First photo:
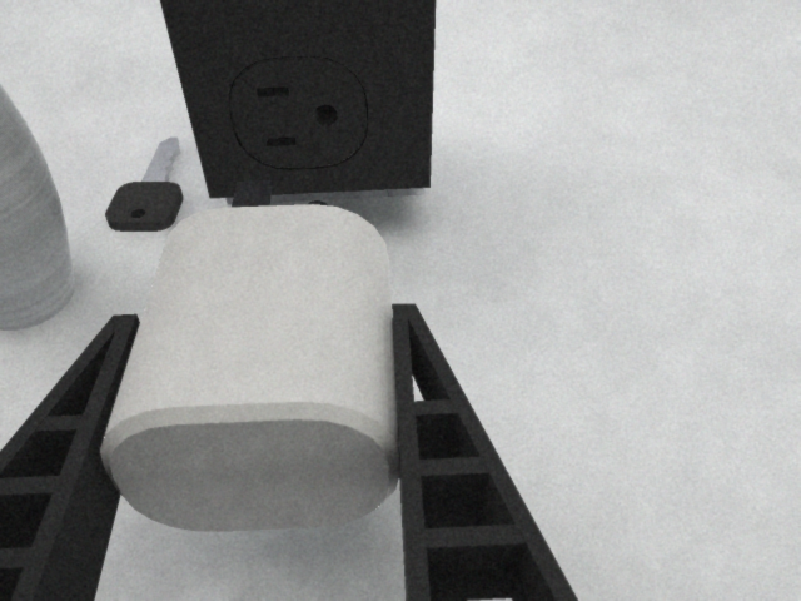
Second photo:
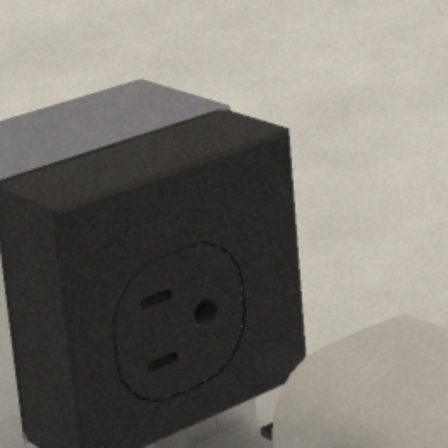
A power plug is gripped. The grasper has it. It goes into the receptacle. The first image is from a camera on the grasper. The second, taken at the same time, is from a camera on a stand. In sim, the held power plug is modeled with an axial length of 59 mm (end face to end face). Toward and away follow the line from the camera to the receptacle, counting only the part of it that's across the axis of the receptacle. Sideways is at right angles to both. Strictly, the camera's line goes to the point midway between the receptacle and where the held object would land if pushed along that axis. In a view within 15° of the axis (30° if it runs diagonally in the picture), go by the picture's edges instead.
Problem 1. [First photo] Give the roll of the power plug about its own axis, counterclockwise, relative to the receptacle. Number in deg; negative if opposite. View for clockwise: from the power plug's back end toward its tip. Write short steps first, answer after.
Across its tip, its midline runs from [243, 211] to [329, 208]
Matched to the receptacle, that would run from [243, 211] to [329, 208]
So it's rolled about 0°
=> 0

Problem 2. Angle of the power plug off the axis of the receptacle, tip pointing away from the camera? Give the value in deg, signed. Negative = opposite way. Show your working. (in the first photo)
Tip at [286, 209]
50 mm back along its center line: [260, 426]
If it were straight, that would be at [271, 431]
The difference has a component of 4.4 px towards the camera
At about 4.09 px/mm, that's 4.4 / 4.09 = 1.1 mm
Its back end leans asin(1.1 / 50) = 1° that way, so its tip points away from the camera
=> 1
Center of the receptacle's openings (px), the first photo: [299, 116]
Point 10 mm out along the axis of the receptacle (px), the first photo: [298, 141]
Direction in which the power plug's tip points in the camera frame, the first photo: [-0.04, -0.69, 0.73]
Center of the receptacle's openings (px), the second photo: [181, 321]
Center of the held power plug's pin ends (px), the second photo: [293, 380]
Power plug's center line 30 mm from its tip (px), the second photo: [413, 436]
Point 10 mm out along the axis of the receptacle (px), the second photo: [214, 337]
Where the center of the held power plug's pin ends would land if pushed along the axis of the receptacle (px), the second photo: [175, 324]
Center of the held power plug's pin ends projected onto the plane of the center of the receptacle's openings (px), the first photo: [293, 116]

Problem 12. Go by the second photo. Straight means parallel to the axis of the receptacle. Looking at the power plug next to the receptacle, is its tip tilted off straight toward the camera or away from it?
Its tip is tilted off away from the camera.

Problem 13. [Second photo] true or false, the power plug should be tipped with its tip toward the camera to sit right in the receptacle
true

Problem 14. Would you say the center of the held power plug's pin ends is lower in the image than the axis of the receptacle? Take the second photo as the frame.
Yes

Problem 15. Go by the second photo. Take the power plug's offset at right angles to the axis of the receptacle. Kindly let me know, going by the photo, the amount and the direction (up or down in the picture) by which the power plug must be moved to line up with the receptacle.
Up, 0.9 mm

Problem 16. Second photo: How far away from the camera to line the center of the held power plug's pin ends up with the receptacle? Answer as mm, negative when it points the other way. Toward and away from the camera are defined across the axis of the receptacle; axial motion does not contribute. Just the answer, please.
1.1
